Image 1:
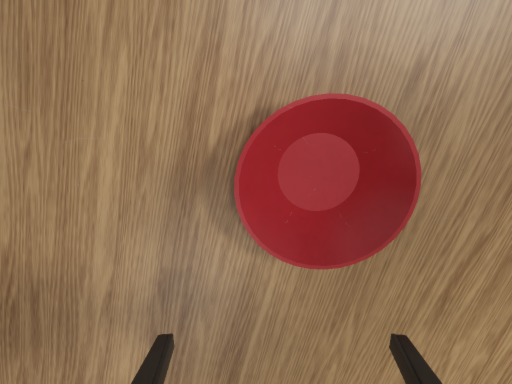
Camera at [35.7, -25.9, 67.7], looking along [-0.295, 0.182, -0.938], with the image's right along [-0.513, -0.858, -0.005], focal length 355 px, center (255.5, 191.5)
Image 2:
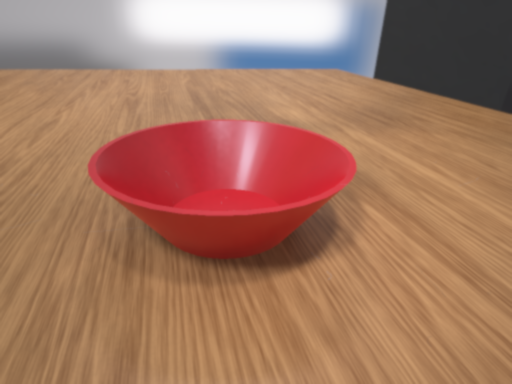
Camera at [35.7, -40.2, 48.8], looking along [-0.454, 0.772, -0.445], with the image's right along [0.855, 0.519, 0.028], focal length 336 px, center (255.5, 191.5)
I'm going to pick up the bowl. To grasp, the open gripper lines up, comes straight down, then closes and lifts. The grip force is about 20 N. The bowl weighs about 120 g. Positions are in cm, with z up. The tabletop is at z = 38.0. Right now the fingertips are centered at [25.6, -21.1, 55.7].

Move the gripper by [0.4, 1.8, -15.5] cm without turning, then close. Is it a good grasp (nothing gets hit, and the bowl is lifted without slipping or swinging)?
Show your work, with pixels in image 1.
Open fingertips: [195, 209] and [304, 209]
Their height above the table: 2.2 cm
Way in: clear.
The fingers overlap it by 2.3 cm from their tips.
Width at the pads: 2.6 cm
Once gripped, the pads press on it about 25° from head-on.
Weight: about 120 g
Center of mass: [321, 178], 6.1 cm horizontally from the middle of where it's gripped
That's more twist than the pads can resist.
Answer: No

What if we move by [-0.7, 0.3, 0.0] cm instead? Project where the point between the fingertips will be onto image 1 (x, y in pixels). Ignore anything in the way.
[282, 353]

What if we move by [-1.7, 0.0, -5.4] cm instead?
[290, 292]

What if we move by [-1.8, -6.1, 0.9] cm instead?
[442, 324]

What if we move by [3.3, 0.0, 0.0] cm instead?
[240, 282]

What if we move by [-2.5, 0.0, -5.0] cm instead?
[297, 305]

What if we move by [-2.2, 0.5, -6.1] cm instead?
[286, 293]

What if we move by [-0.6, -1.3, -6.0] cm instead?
[299, 262]
